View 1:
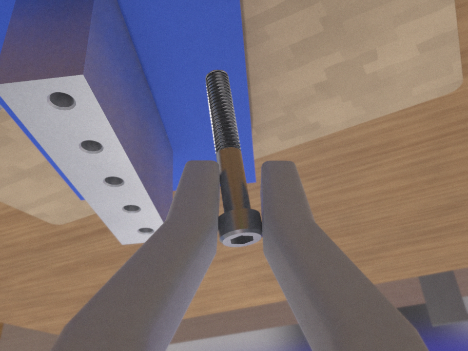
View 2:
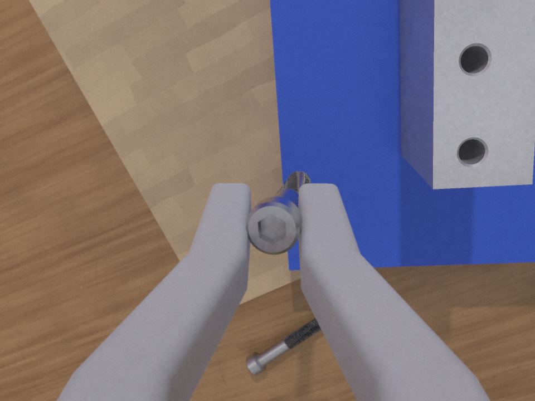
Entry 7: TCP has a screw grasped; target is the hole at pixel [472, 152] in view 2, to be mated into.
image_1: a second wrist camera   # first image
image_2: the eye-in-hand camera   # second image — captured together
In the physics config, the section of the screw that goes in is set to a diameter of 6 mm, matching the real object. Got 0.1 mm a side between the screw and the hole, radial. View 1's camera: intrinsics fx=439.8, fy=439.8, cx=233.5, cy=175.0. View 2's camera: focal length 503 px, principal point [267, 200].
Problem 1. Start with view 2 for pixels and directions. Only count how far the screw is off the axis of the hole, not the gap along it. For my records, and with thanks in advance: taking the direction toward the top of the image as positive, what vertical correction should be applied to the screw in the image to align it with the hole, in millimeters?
+7.9 mm

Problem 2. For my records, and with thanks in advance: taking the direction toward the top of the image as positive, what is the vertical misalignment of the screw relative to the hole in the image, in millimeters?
-7.9 mm

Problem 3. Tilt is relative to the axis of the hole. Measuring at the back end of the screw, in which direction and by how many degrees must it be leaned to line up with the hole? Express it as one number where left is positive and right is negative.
-4°

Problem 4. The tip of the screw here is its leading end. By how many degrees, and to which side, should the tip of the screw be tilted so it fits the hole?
4° to the left

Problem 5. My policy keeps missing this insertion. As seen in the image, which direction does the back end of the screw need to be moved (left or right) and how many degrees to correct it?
Right, 4 degrees

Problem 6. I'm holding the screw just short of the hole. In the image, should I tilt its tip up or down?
Up

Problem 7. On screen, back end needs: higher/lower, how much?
Lower, 3°

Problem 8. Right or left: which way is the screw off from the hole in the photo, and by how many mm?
Left, 41.9 mm

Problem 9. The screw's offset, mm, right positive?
-41.9 mm
